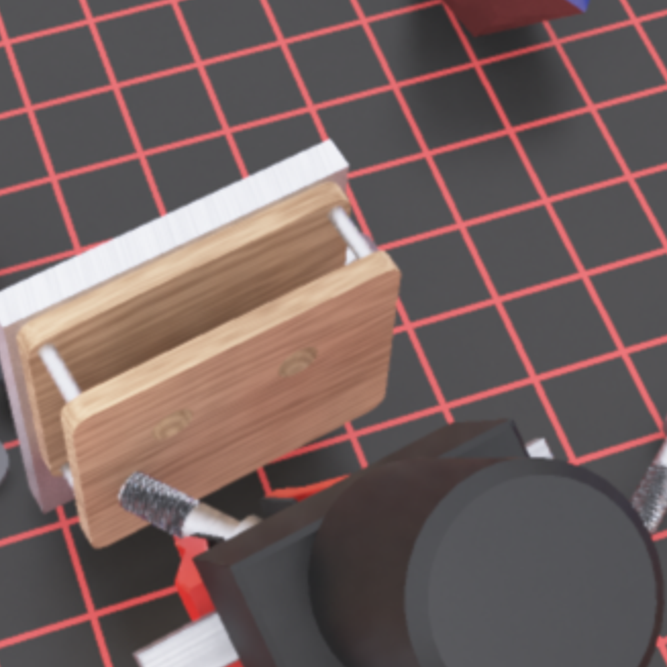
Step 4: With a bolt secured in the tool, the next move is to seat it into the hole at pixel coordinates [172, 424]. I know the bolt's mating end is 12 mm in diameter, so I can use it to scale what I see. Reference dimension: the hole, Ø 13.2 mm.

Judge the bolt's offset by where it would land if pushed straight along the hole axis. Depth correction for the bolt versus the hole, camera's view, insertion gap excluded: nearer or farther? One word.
nearer
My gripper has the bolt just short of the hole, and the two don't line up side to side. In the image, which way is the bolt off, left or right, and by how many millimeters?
Left, 19 mm
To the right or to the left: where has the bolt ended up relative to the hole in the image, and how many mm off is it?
To the left, 19 mm
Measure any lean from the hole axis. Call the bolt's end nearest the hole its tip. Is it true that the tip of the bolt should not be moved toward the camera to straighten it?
No
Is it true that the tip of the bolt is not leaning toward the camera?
Yes
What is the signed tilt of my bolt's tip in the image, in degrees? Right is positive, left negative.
-28°
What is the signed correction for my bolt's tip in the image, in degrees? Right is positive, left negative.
28°
